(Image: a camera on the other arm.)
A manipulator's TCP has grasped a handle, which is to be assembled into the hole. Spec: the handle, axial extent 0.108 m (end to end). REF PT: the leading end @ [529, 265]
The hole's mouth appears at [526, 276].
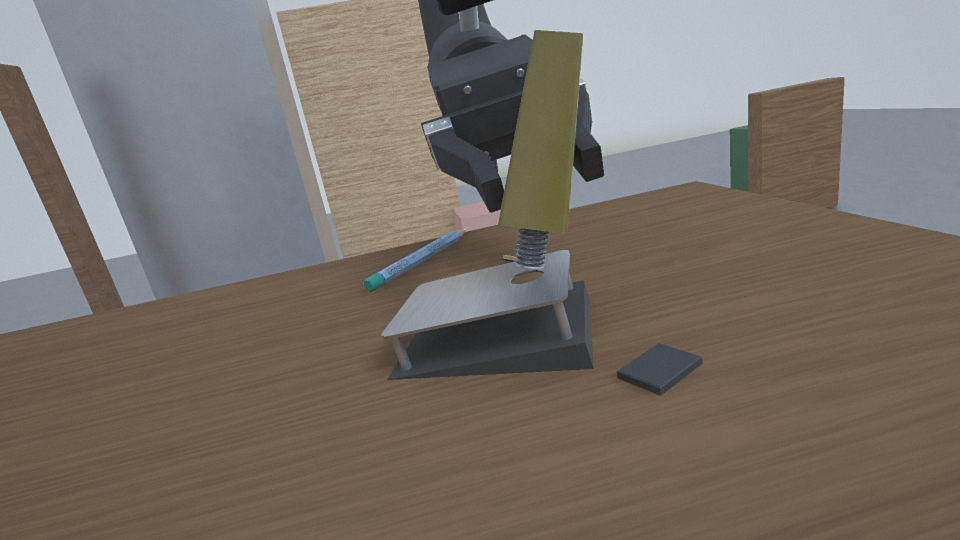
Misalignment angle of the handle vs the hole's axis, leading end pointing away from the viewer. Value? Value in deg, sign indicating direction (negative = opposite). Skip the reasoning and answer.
-3

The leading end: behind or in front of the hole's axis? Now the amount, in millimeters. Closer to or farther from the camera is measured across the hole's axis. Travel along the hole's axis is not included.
In front, 0.7 mm

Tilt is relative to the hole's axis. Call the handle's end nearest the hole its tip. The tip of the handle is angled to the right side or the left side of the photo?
It is angled to the left side.

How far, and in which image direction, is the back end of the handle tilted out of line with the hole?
23° to the right

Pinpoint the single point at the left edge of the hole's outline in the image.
[510, 281]

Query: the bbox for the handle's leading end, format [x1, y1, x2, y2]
[514, 261, 543, 269]

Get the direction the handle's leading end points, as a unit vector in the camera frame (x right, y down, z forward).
[-0.10, 0.96, 0.25]

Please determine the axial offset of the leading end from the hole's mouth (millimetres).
5.5 mm

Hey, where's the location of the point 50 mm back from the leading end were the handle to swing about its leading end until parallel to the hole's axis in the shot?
[500, 171]

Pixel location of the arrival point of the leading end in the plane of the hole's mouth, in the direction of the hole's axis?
[532, 275]
